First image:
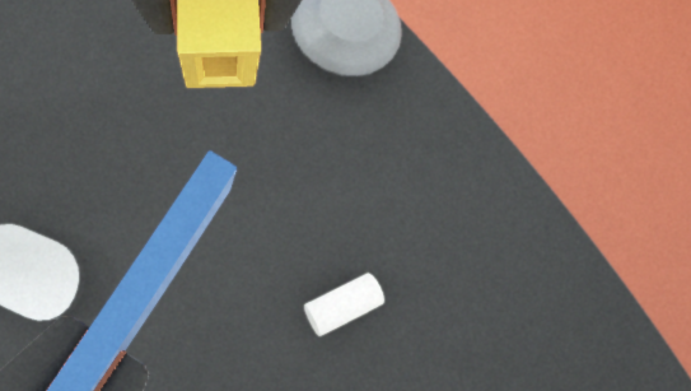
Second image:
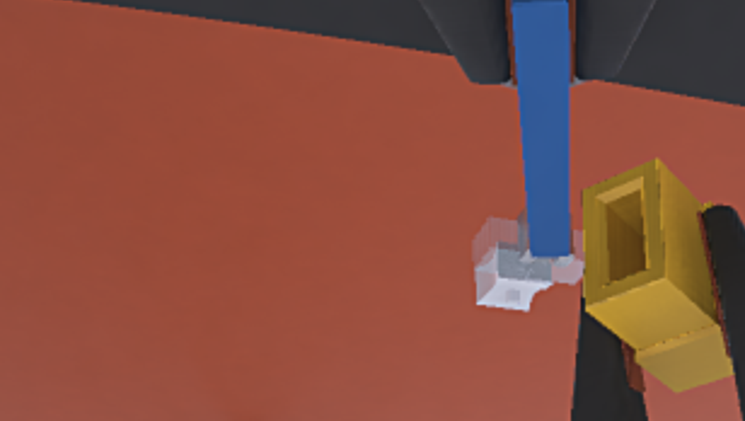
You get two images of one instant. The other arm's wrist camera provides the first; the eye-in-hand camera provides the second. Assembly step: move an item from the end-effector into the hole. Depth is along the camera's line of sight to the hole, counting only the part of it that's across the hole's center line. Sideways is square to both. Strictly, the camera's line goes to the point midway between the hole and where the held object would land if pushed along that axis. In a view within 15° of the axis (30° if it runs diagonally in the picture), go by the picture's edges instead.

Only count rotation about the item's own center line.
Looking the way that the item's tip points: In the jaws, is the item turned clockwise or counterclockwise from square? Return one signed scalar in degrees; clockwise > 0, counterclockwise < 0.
0
